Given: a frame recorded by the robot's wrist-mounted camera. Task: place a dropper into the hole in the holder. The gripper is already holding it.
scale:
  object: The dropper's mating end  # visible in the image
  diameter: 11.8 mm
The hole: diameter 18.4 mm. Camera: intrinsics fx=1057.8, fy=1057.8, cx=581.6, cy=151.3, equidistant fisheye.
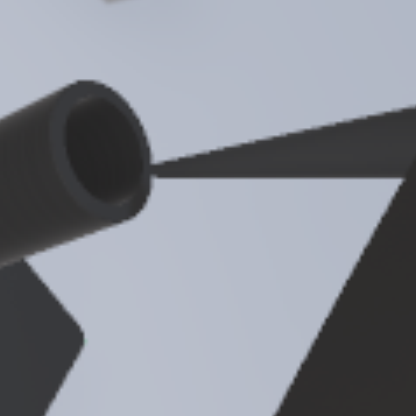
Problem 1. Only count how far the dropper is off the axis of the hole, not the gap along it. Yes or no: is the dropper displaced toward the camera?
No
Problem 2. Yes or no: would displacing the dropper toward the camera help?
Yes
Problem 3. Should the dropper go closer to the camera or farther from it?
Closer
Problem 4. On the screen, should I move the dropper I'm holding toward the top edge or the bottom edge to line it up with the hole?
top
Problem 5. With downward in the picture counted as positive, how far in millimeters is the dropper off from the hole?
+6 mm
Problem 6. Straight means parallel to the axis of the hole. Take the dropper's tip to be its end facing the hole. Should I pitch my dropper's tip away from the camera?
Yes.
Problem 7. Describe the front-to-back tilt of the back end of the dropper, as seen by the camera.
Leaning away from the camera
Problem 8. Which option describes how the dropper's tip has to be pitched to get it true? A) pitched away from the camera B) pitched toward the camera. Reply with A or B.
A
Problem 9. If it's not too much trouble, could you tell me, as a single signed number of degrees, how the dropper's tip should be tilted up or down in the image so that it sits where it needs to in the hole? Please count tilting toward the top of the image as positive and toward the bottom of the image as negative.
-13°
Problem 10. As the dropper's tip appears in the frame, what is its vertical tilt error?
Tip tilted up
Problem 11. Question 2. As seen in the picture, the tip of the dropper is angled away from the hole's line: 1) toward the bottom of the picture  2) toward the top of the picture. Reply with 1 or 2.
2
